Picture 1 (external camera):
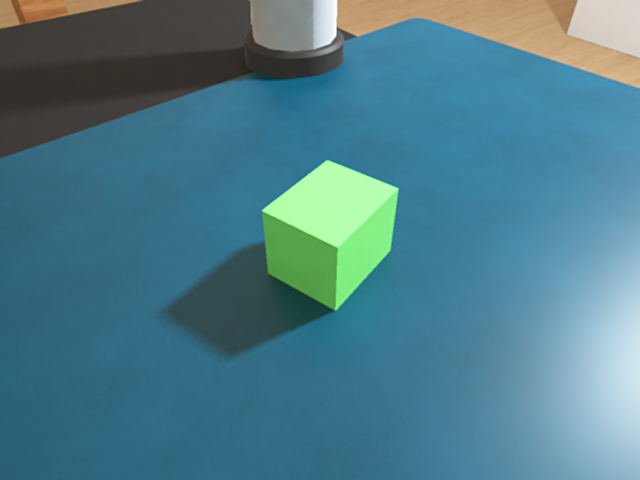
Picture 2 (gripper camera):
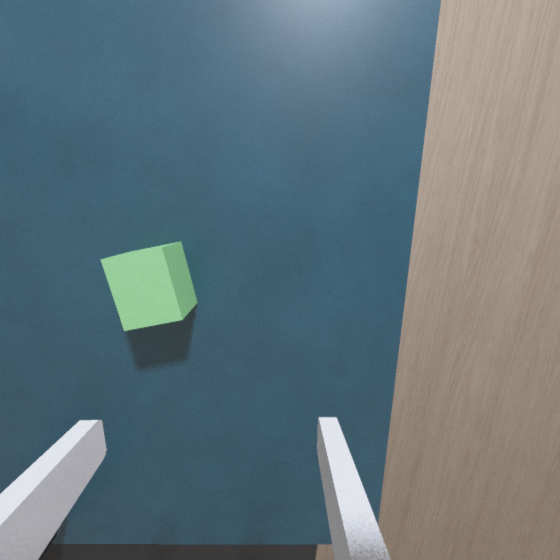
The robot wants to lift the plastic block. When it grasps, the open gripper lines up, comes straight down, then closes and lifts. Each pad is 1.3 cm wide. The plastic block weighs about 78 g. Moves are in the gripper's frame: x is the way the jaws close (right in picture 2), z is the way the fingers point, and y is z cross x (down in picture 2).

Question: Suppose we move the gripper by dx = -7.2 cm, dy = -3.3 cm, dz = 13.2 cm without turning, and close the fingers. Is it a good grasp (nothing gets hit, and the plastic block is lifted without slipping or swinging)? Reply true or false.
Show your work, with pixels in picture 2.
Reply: Open fingertips: (100, 262) and (193, 261)
Their height above the table: 2.5 cm
Way in: clear.
The fingers overlap it by 1.6 cm from their tips.
Width at the pads: 4.3 cm
Once gripped, the pads press on it about 5° from head-on.
Weight: about 78 g
Center of mass: (154, 283), 1.8 cm horizontally from the middle of where it's gripped
The pads can hold that.
Answer: true

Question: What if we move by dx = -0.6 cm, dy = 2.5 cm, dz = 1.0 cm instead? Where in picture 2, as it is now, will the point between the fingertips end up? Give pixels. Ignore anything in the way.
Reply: (204, 472)

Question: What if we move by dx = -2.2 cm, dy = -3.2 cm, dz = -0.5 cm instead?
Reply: (121, 346)
